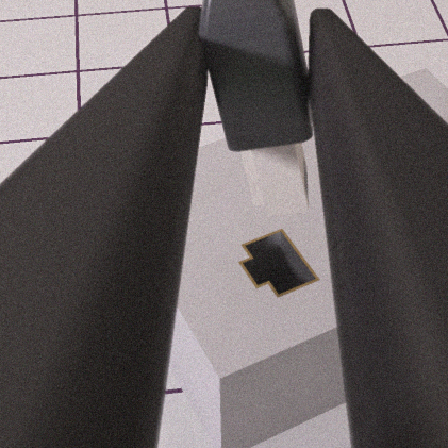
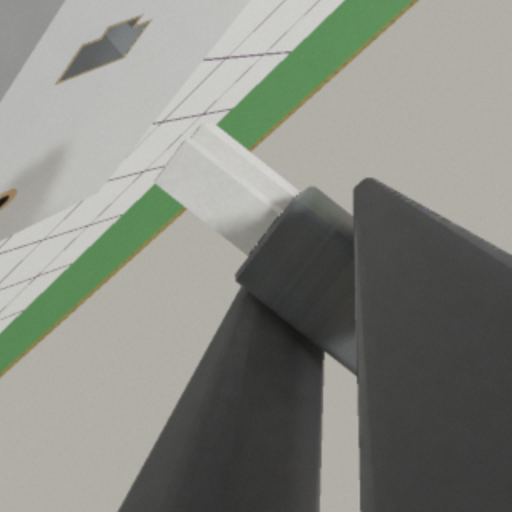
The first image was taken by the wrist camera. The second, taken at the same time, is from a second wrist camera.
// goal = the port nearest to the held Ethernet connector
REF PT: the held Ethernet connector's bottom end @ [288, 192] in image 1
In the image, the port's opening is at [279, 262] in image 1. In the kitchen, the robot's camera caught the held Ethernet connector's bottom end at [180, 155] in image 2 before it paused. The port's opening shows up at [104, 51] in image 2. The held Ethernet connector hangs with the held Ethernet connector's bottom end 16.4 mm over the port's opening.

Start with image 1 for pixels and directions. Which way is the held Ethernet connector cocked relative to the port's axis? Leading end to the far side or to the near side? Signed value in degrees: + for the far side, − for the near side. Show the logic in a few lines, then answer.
If it were straight, the held Ethernet connector would be seen about 45° from end-on
It's seen about 52° from end-on
Its tail end leans 52 - 45 = 7° to the far side, so its leading end points to the near side
Final answer: -7
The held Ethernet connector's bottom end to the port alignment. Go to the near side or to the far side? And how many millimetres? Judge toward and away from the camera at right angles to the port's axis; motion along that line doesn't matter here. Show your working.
Image 1: leading end at [288, 192], port at [279, 262]
Image 2: leading end at [180, 155], port at [104, 51]
Let g be the gap along the axis, d the offset away from image 1's camera, and s the offset to the right in image 1
s ≈ 1.0 mm
In image 1 it looks 11.1 mm out along the axis: 0.66 g + 0.75 d = 11.1
In image 2 it looks 15.8 mm out along the axis: 0.95 g + 0.29 d + 0.07 s = 15.8
Solving: g = 16.5 mm, d = 0.3 mm
Final answer: Near side, 0.3 mm
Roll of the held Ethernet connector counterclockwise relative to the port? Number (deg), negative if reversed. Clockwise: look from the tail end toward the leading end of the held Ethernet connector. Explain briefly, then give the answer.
Across its leading end, its midline runs from [261, 196] to [314, 189]
Matched to the port, that would run from [264, 204] to [311, 181]
So it's rolled about 28° clockwise
Final answer: -28
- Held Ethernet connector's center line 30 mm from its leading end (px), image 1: [252, 35]
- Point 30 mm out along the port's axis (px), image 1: [283, 131]
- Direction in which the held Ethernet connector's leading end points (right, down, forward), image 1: [0.19, 0.83, 0.52]
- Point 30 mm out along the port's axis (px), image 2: [252, 234]
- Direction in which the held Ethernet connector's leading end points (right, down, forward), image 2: [-0.78, -0.62, -0.03]
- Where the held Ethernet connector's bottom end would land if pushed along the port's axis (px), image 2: [99, 56]
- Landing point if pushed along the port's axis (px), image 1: [285, 260]
